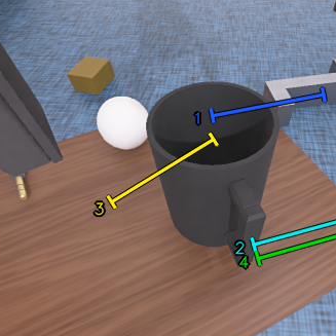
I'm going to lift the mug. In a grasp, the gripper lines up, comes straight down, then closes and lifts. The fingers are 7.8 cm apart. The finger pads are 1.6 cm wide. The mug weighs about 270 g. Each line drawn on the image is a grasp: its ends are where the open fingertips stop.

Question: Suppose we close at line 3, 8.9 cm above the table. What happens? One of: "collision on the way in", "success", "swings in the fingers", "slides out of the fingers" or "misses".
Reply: success
